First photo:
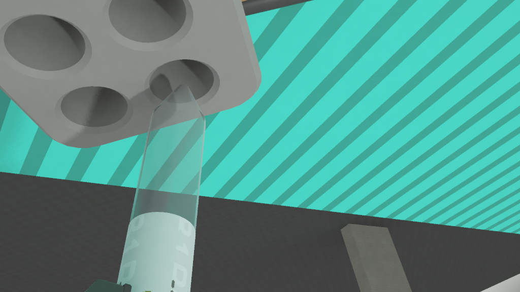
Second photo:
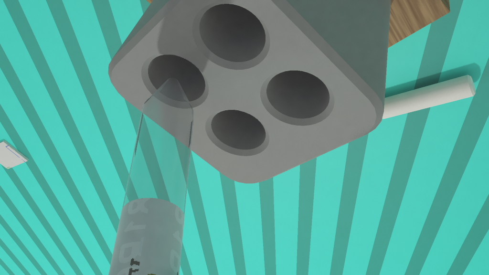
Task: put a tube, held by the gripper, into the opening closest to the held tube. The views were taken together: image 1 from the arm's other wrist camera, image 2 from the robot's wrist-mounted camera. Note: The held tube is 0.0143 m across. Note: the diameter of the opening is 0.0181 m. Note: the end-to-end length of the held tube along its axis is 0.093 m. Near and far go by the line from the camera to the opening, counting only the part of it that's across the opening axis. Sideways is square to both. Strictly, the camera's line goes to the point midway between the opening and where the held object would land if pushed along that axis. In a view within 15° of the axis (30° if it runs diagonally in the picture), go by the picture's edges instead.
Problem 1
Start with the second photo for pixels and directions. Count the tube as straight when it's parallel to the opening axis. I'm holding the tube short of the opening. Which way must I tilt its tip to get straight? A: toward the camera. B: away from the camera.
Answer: A

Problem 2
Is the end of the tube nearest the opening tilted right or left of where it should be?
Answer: left

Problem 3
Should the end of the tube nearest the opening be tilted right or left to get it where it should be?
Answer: right
